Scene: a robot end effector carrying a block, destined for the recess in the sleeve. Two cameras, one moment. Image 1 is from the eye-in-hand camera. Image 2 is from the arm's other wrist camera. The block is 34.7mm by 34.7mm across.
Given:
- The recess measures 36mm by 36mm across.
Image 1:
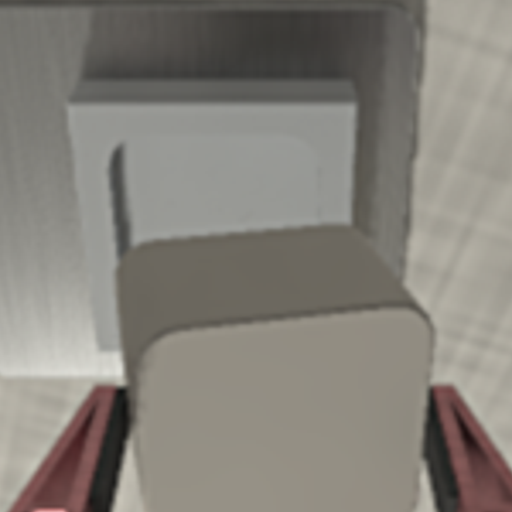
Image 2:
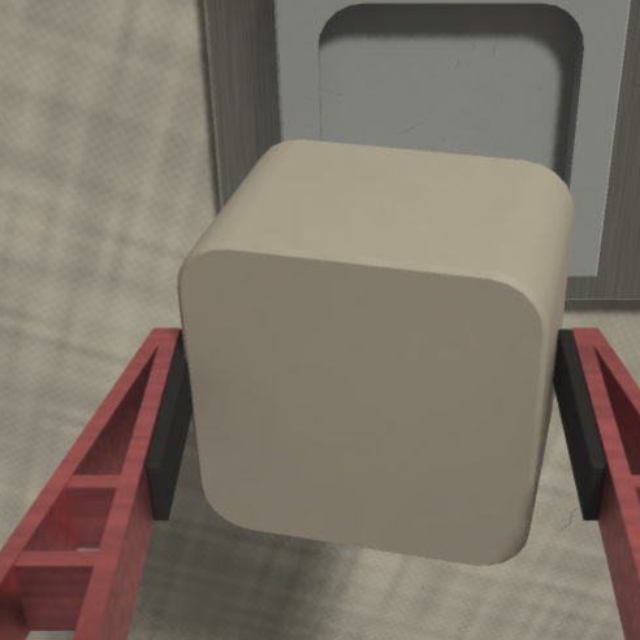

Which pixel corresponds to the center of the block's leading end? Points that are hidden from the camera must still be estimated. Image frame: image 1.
(247, 347)
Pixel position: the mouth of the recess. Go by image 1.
(216, 237)
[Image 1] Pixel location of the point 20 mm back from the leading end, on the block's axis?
(280, 426)
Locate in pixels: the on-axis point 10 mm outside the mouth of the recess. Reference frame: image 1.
(213, 261)
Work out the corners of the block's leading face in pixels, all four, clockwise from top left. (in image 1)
(113, 245), (369, 222), (357, 432), (136, 461)
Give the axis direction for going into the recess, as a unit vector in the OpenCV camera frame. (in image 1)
[0.00, -0.57, 0.82]
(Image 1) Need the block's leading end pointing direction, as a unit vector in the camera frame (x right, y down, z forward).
[-0.23, -0.55, 0.80]
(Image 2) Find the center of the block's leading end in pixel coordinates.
(409, 291)
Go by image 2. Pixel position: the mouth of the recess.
(447, 131)
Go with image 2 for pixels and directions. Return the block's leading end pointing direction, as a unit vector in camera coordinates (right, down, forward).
[0.23, -0.56, 0.80]
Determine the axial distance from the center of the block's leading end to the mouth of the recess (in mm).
42.1 mm
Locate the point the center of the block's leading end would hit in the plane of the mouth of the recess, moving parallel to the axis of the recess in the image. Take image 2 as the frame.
(402, 142)
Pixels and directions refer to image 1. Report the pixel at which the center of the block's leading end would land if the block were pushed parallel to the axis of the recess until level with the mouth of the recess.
(252, 228)
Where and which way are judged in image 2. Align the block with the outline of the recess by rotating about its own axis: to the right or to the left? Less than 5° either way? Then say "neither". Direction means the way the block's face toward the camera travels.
neither
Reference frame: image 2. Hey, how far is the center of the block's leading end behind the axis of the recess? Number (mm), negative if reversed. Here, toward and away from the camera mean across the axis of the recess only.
1.0
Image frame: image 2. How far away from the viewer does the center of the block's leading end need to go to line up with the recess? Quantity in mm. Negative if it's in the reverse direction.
-1.0
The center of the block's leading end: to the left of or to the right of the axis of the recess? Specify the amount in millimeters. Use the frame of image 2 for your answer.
Left, 6.5 mm
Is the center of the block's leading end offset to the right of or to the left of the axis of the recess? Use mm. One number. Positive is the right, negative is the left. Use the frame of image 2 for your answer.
-6.5
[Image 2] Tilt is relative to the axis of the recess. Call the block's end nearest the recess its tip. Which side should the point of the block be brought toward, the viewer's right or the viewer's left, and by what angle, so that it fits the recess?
The viewer's left, 13°
